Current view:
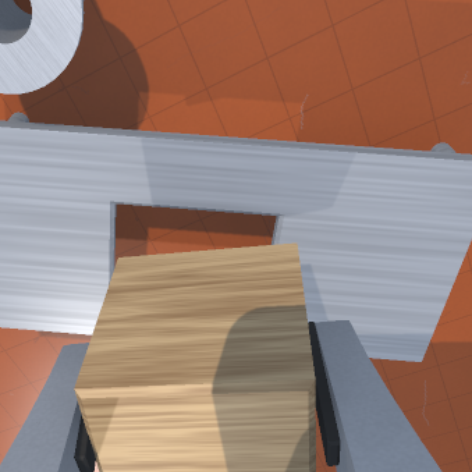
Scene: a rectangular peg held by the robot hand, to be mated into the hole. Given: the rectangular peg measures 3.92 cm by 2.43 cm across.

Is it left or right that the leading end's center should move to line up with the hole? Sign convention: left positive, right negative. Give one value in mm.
4.6

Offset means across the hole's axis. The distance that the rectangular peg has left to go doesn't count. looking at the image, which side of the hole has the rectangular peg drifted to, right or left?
right

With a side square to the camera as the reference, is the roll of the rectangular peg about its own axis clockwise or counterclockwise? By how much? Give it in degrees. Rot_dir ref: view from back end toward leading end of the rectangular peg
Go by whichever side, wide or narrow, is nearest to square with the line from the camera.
10.1° counterclockwise

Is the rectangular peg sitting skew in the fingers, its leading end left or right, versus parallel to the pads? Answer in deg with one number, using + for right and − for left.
3.3

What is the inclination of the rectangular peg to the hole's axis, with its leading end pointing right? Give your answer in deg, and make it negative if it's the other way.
3.5

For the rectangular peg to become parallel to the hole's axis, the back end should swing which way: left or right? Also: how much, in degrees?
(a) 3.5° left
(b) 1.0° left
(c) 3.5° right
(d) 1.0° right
c

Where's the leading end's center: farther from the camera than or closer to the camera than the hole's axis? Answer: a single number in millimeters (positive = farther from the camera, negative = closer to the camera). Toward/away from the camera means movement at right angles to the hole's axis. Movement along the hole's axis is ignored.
1.0

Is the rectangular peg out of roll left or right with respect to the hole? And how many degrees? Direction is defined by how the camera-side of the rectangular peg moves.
12.3° left

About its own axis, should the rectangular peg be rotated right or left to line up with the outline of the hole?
right

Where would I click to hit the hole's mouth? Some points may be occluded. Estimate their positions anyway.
(191, 256)

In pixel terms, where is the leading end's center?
(211, 294)

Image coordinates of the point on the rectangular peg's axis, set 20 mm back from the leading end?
(206, 346)

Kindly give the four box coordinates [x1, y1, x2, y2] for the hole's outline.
[112, 205, 279, 304]

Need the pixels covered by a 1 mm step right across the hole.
4.0

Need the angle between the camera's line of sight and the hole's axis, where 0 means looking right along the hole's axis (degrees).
29.3

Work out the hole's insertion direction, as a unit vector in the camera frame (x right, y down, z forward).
[0.07, -0.60, 0.80]

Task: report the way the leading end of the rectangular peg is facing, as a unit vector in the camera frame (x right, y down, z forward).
[0.14, -0.59, 0.79]

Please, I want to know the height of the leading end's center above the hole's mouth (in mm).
15.9

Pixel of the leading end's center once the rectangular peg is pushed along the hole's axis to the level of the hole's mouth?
(210, 260)

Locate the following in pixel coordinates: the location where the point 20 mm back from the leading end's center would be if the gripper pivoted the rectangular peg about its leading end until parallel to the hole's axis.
(212, 346)

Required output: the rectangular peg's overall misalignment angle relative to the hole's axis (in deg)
3.5
